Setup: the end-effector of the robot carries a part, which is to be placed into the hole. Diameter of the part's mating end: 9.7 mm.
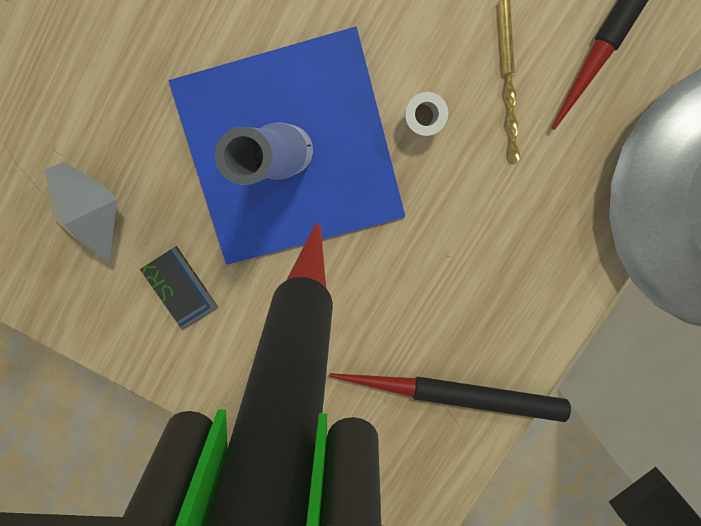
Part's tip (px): (317, 227)
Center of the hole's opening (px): (243, 156)
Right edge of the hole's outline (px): (263, 156)
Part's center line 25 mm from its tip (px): (309, 265)
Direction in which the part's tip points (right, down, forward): [0.02, -0.39, 0.92]
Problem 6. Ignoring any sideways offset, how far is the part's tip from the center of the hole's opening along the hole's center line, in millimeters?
Can't tell exactly from nearly end-on: roughly 8 to 28 mm. A side view would help.
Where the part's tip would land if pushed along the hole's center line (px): (322, 216)
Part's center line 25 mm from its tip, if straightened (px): (310, 242)
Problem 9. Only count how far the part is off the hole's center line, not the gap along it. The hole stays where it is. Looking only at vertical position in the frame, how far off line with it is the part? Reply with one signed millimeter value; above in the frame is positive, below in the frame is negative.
-17.5 mm
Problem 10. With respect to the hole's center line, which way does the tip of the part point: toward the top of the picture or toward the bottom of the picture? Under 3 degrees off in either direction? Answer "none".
Up
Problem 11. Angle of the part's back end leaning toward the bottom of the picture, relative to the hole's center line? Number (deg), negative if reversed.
+12
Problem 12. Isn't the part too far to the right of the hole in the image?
Yes
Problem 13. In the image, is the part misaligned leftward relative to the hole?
No
